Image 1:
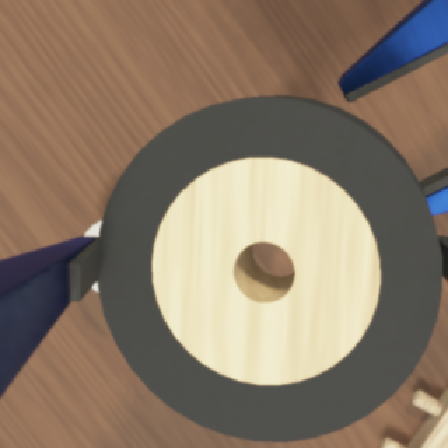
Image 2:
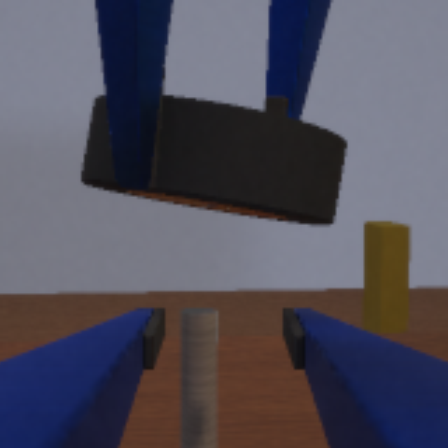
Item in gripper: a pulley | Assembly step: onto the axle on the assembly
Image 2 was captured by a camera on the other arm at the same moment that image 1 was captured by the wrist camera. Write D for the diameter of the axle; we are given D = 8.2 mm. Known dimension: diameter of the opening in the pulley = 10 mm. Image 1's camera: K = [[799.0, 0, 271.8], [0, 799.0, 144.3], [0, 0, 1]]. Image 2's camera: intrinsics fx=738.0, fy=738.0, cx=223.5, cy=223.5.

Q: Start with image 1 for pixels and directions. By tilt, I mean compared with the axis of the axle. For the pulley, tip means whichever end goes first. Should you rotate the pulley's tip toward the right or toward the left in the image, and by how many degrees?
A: Toward the left, 8.3°
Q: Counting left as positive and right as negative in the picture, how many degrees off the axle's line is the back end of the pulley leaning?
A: 8.3°
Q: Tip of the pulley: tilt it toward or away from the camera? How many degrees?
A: Toward, 6.9°
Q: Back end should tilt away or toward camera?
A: away
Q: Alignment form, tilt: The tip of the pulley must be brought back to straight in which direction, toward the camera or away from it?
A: The tip must be brought back 6.9° toward the camera.
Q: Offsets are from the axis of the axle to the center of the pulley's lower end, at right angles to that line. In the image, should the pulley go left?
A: No
